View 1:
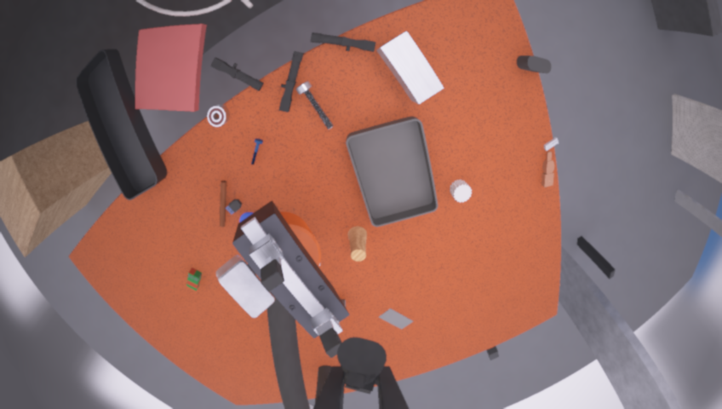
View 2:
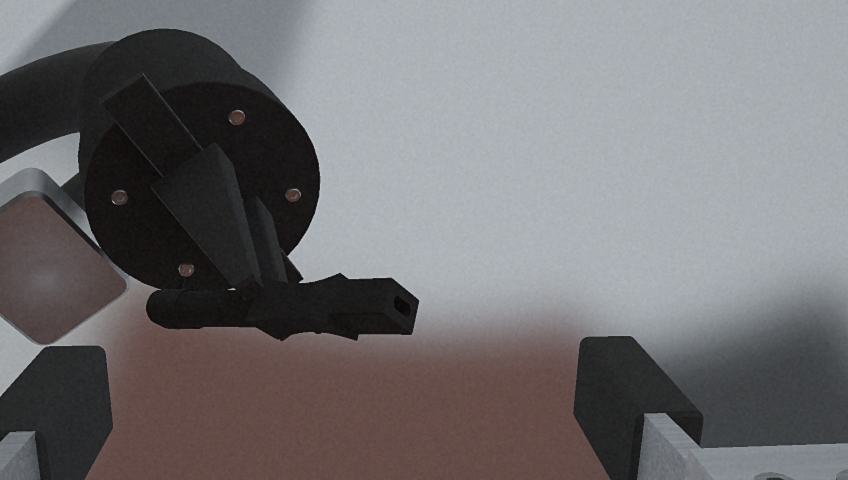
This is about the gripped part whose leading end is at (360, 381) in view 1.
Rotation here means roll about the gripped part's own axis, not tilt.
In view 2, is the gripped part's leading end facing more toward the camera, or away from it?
Toward
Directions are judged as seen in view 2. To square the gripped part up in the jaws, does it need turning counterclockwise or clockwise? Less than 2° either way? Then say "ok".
Clockwise
